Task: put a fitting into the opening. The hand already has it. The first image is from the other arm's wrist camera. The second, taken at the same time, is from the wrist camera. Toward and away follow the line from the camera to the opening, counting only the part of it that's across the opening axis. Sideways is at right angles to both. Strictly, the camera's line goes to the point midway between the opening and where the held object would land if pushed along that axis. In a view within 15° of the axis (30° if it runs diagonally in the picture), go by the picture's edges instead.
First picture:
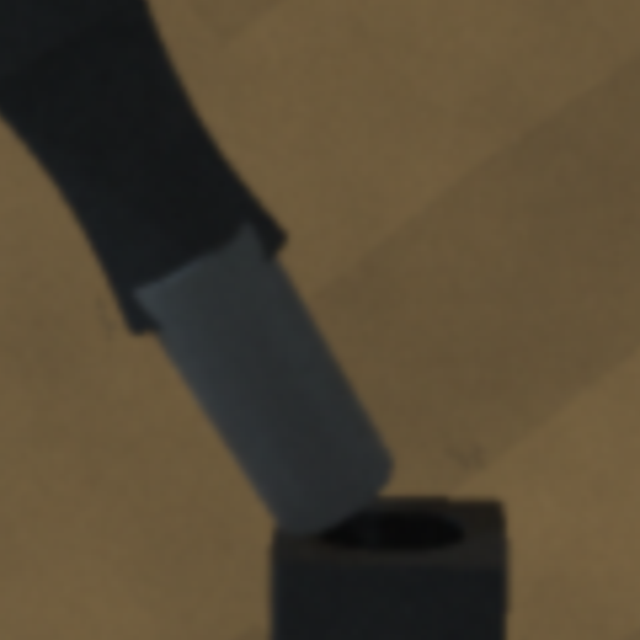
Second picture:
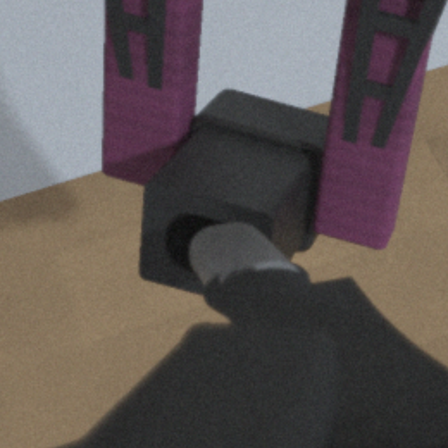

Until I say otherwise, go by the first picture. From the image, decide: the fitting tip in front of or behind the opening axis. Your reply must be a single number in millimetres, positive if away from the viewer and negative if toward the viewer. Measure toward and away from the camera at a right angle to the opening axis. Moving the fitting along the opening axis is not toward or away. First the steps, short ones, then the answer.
The first picture: leading end at [335, 492], opening at [390, 529]
The second picture: leading end at [227, 251], opening at [204, 247]
Let g be the gap along the axis, d the offset away from the first picture's camera, and s the offset to the right in the first picture
s ≈ -3.9 mm
In the first picture it looks 2.5 mm out along the axis: 0.94 g + 0.35 d + 0.01 s = 2.5
In the second picture it looks -1.4 mm out along the axis: 0.55 g + 0.74 d + 0.39 s = -1.4
Solving: g = 3.7 mm, d = -2.5 mm
Answer: -2.5

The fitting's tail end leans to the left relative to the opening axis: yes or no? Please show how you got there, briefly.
Leading end at [335, 492]
30 mm back along its center line: [118, 136]
If it were straight, that would be at [338, 41]
The difference has a component of 212.4 px to the left
At about 16.21 px/mm, that's 212.4 / 16.21 = 13.1 mm
Its tail end leans asin(13.1 / 30) = 26° that way, so its leading end points to the right
Answer: yes

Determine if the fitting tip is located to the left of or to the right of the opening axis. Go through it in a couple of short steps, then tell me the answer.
Leading end at [335, 492], opening at [390, 529]
Gap along the axis ≈ 3.5 mm
Pushed straight in, it lands at [335, 540]
Its miss has a component of 55.0 px to the left
Scale that way ≈ 13.98 px/mm
Offset = 55.0 / 13.98 = 3.9 mm
Answer: left

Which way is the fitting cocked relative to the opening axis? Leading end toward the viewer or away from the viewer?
away

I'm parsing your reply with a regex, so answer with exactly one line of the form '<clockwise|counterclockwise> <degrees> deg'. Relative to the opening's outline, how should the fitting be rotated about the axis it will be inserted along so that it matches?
clockwise 16 deg

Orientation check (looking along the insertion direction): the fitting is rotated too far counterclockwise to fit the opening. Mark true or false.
True

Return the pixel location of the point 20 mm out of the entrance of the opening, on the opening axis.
[396, 249]

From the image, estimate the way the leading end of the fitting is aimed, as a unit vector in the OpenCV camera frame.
[0.42, 0.63, 0.65]

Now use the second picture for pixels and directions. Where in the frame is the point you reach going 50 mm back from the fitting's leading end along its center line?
[329, 375]

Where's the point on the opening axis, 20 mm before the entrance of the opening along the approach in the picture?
[145, 324]

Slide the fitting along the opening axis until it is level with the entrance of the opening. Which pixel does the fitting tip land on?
[236, 238]
